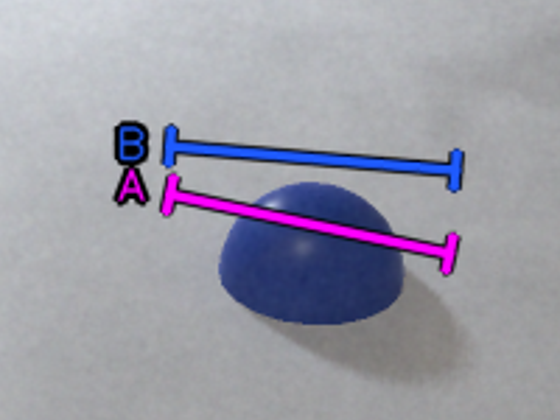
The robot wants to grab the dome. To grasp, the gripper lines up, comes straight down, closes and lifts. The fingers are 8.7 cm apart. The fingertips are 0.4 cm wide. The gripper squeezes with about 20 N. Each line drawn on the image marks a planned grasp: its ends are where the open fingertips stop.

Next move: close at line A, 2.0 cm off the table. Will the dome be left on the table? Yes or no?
Yes
